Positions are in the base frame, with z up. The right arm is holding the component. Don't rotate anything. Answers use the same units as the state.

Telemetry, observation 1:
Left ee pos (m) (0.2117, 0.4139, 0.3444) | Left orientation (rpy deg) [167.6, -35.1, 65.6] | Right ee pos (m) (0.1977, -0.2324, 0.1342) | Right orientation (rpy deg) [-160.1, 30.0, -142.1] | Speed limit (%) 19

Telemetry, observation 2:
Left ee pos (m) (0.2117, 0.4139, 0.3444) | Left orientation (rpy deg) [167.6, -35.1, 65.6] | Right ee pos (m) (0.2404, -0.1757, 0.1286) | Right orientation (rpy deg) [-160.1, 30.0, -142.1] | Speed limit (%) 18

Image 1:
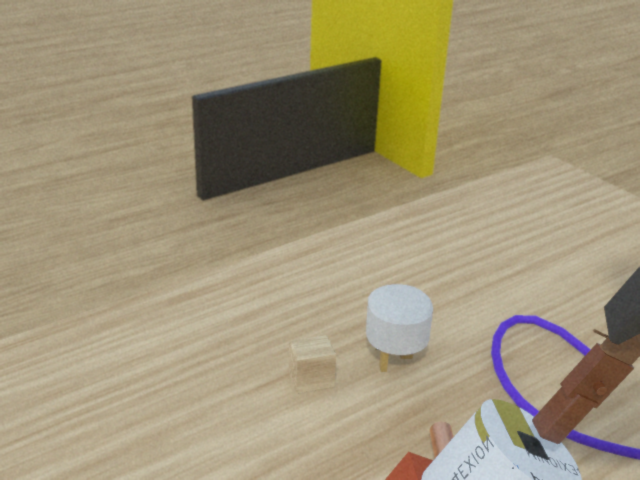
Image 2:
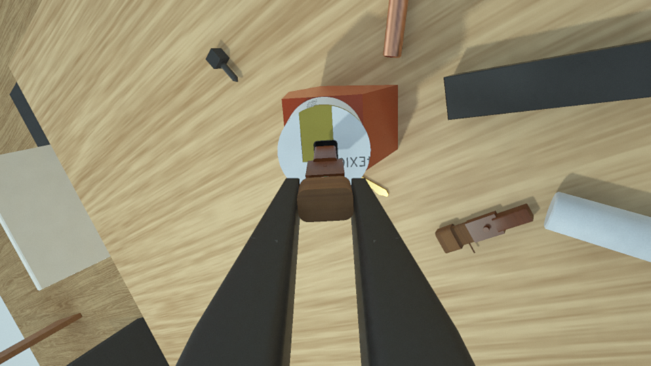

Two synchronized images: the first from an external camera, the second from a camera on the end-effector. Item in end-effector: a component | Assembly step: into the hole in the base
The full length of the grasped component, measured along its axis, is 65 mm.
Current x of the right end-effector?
0.2404 m
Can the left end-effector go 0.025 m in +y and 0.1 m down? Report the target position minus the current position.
(0.0000, 0.0250, -0.1000)
